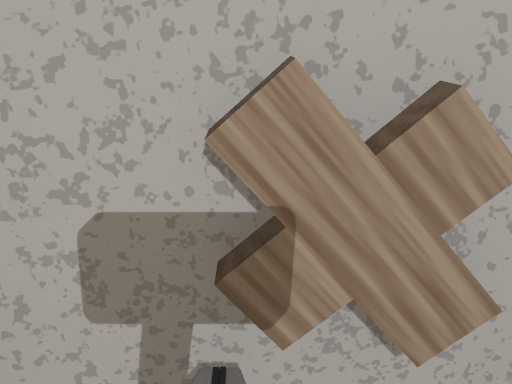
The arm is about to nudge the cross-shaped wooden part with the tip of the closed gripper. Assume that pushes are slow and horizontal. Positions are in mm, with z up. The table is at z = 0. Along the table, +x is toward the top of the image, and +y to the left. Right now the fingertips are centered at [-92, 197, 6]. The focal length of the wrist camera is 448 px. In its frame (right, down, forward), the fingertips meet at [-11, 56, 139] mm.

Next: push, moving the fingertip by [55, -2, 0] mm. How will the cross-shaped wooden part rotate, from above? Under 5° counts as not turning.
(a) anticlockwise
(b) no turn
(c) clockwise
c

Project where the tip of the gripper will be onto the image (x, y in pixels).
[223, 208]

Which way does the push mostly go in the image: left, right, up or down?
up
